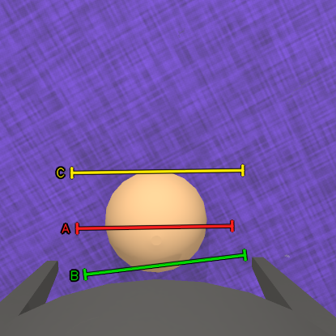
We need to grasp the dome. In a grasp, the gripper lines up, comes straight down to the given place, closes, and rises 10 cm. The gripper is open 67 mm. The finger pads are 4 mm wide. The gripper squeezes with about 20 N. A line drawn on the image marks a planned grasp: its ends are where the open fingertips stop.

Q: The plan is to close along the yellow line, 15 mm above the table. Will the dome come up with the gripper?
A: No
